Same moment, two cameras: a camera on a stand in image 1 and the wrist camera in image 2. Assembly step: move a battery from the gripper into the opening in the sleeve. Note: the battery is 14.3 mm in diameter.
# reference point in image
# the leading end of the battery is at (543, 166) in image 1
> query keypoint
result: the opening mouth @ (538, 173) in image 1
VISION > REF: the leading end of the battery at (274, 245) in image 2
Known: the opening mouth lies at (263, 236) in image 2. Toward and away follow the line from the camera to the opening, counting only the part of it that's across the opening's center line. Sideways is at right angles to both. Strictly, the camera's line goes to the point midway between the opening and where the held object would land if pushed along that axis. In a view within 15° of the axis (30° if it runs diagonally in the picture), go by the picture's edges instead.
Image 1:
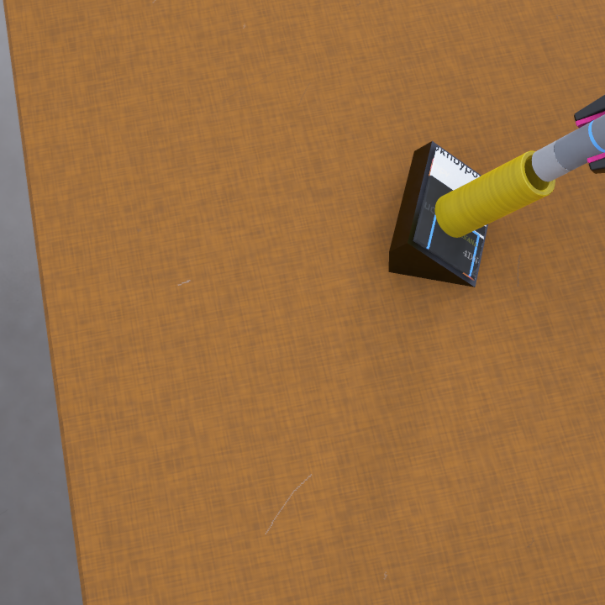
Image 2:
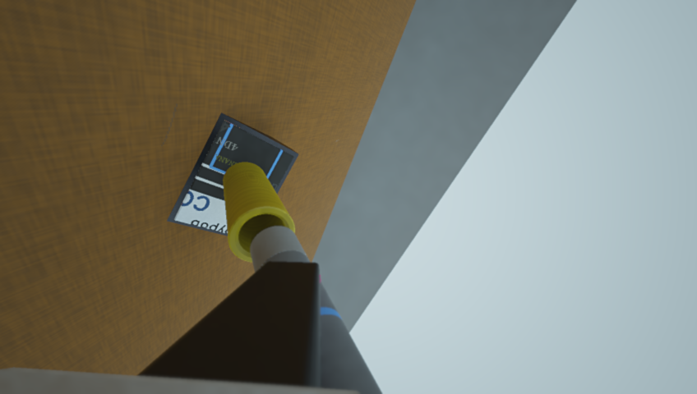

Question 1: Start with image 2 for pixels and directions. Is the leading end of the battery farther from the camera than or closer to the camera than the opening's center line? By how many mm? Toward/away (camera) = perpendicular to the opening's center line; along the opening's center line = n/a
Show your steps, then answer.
Image 2: tip at (274, 245), opening at (263, 236)
Image 1: tip at (543, 166), opening at (538, 173)
Let g be the gap along the axis, d the offset away from image 2's camera, and s the offset to the right in image 2
s ≈ 2.0 mm
In image 2 it looks 3.9 mm out along the axis: 0.53 g + 0.85 d - 0.02 s = 3.9
In image 1 it looks 2.9 mm out along the axis: 0.78 g + 0.08 d - 0.61 s = 2.9
Solving: g = 5.1 mm, d = 1.4 mm
So: Farther, 1.4 mm

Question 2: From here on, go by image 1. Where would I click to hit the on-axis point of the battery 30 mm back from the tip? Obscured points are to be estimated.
(595, 139)

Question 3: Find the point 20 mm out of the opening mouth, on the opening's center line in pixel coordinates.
(572, 156)

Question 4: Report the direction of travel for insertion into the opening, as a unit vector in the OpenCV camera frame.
[-0.58, 0.29, 0.76]

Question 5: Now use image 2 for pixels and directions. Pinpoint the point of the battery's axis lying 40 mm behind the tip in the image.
(321, 369)

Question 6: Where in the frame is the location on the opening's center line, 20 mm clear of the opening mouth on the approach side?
(277, 275)

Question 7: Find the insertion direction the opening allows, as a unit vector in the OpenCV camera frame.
[-0.46, -0.36, 0.81]

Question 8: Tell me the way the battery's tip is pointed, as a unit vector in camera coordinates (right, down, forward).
[-0.46, -0.37, 0.81]

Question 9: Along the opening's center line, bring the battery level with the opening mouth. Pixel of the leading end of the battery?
(271, 237)

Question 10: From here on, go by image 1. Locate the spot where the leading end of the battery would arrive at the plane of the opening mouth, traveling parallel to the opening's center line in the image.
(534, 170)
